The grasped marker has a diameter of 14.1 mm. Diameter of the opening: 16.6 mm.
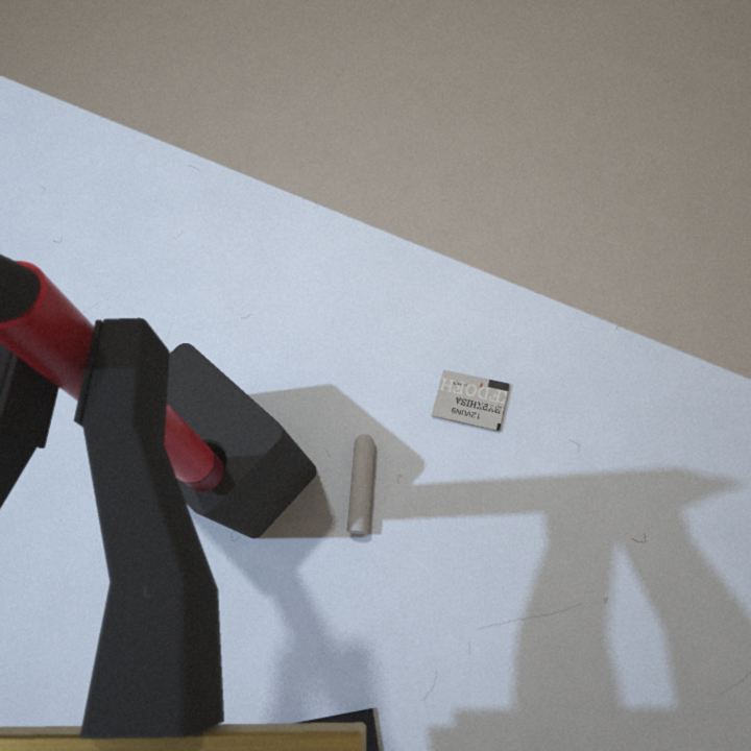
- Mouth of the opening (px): (204, 463)
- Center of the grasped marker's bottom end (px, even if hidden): (205, 472)
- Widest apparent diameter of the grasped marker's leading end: 35 px
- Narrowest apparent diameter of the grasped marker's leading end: 31 px
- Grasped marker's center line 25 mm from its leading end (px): (181, 452)
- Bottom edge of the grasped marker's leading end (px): (203, 489)
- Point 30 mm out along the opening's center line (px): (167, 438)
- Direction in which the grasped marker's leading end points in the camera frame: [0.03, 0.42, 0.91]
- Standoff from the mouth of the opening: 5 mm
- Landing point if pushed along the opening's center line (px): (210, 476)
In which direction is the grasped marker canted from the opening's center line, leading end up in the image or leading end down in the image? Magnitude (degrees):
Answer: 1° down
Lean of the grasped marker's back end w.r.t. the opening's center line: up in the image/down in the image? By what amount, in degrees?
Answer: 1° up
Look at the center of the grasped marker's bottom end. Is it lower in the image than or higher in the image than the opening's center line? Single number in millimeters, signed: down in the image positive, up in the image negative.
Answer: +5
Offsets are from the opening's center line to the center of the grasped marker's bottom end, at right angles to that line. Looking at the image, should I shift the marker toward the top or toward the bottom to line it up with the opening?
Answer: Shift it toward the top of the image.
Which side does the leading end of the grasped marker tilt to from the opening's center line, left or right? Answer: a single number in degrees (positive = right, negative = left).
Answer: -5
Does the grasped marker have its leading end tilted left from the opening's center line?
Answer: Yes
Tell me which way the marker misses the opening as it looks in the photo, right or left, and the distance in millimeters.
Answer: Right, 3 millimeters
